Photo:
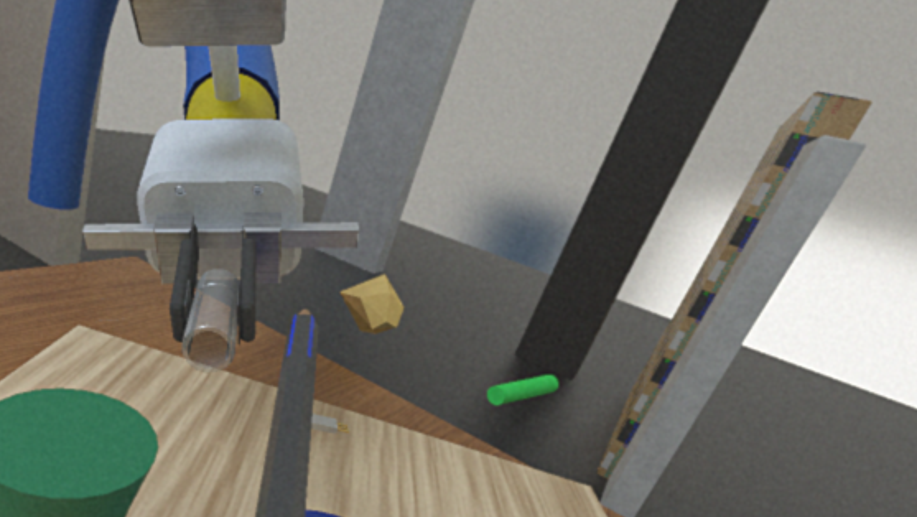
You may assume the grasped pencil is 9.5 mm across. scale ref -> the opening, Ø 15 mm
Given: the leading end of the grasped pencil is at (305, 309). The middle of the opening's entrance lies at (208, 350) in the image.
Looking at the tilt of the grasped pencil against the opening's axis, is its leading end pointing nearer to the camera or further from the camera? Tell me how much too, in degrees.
0°

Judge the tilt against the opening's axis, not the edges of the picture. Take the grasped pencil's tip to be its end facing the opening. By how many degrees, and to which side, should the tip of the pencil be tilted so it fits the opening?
7° to the left

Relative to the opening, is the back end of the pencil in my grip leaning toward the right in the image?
No

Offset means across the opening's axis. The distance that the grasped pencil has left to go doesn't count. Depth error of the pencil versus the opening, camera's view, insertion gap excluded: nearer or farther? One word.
nearer

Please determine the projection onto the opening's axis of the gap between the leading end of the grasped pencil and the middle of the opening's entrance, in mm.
0.7

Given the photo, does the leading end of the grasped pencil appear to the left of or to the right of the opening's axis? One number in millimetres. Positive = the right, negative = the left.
33.1

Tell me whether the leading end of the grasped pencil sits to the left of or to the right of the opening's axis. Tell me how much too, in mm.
33.1 mm right

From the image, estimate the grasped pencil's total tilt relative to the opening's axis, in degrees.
7
